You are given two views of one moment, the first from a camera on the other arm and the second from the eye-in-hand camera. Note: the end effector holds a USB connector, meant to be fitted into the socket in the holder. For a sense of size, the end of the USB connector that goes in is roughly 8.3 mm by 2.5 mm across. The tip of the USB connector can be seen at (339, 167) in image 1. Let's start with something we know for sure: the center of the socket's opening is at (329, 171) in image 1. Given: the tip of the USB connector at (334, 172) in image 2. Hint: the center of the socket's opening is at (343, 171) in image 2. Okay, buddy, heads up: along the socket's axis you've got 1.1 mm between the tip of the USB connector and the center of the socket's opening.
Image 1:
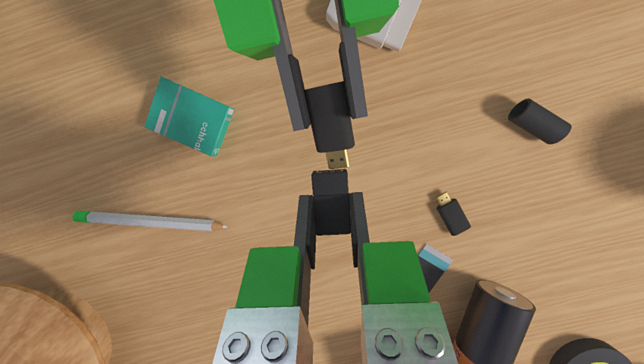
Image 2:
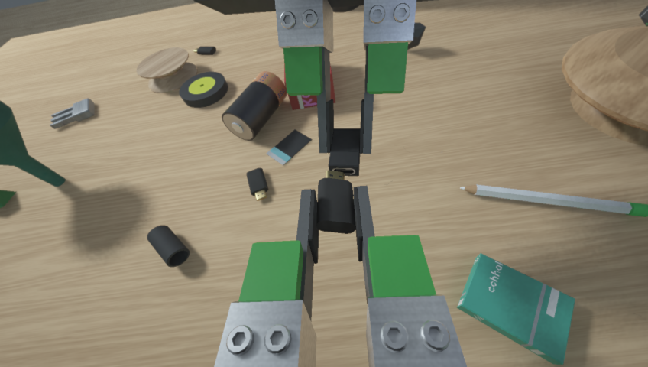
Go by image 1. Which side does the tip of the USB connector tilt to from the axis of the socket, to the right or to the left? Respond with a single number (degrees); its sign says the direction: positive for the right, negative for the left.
7
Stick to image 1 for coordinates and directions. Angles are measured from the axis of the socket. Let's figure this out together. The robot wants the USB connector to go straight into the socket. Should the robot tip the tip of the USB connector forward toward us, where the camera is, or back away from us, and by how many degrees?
Forward toward us, 8 degrees.
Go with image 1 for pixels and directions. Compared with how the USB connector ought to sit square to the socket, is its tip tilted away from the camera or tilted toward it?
Away from the camera
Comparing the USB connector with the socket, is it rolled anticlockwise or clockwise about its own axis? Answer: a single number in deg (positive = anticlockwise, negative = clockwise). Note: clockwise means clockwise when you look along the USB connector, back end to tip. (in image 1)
-15
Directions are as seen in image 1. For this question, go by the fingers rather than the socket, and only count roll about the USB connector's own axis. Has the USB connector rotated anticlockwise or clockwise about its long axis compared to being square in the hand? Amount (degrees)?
Clockwise, 15 deg
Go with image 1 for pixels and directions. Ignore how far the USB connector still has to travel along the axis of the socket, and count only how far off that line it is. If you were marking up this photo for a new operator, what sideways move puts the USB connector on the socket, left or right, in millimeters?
Left, 3.7 mm
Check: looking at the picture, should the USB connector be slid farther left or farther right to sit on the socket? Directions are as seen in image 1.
Farther left
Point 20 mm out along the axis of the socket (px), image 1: (325, 115)
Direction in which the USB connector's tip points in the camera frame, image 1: [0.20, 0.92, 0.34]
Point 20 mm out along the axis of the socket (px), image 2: (339, 210)
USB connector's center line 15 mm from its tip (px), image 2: (335, 198)
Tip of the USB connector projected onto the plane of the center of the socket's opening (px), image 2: (335, 170)
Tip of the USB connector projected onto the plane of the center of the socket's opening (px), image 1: (339, 170)
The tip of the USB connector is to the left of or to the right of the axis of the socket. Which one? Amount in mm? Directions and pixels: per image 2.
Left, 3.7 mm
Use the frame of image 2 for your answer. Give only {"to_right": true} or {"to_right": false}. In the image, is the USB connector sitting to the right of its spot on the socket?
{"to_right": false}
